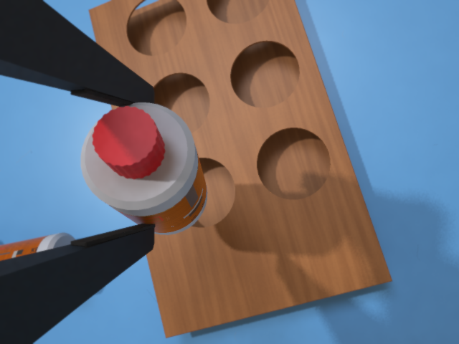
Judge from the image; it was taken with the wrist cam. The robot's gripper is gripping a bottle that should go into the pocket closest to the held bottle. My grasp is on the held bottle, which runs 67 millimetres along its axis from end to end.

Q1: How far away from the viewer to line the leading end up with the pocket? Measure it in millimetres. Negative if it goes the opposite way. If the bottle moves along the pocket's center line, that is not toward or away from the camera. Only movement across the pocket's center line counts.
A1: -0.3
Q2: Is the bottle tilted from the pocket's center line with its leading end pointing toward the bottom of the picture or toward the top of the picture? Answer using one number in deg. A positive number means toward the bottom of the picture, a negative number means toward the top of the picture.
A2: 12
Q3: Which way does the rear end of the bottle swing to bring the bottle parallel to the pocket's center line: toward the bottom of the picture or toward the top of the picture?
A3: Down
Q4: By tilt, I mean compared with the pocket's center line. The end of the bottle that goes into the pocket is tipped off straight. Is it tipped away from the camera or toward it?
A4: away
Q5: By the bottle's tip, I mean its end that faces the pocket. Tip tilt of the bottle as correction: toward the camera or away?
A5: As correction, the tip should be tilted 10° toward the camera.
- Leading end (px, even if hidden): (168, 196)
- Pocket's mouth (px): (201, 192)
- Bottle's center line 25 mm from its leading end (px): (157, 180)
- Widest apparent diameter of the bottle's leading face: 70 px
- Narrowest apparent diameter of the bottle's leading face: 66 px
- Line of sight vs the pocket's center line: 17°
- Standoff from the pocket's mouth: 43.7 mm
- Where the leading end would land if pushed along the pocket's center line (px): (199, 200)
